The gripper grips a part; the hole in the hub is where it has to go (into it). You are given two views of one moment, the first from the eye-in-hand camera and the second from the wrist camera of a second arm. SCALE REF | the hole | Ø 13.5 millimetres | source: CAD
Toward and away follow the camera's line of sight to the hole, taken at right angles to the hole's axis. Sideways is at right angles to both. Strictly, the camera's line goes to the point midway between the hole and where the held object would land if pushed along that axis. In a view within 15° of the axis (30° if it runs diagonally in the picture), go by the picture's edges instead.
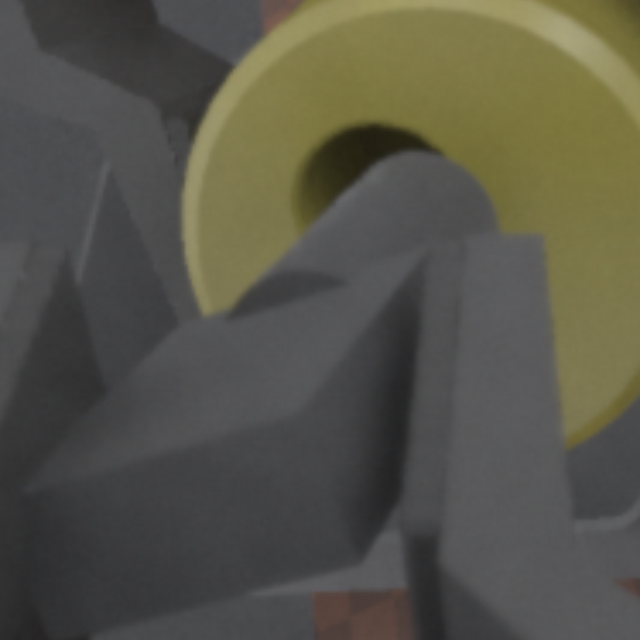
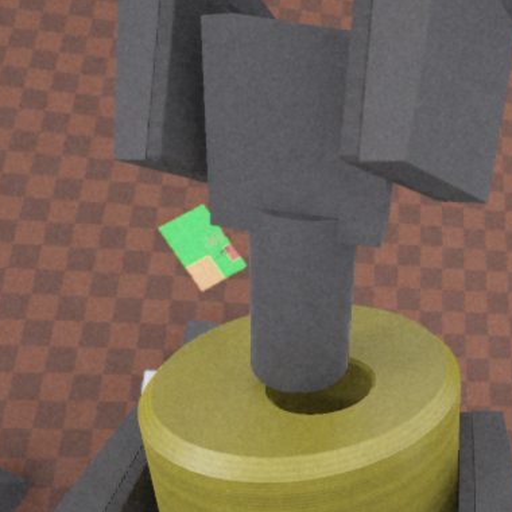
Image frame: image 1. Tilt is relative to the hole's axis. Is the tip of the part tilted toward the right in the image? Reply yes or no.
yes
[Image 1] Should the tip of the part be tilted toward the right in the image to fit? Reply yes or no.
no
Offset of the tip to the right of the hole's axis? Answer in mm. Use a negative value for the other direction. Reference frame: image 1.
4
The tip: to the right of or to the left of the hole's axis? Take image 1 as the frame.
right
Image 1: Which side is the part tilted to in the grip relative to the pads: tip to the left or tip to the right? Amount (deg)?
12 degrees right
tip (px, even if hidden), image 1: (425, 225)
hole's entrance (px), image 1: (377, 204)
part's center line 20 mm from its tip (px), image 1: (334, 335)
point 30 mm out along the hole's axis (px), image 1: (275, 384)
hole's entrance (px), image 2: (321, 382)
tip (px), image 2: (300, 365)
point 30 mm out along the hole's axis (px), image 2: (302, 161)
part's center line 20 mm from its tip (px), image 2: (304, 232)
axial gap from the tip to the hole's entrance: 1 mm
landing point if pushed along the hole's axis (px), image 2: (300, 371)
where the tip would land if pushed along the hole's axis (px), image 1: (427, 220)
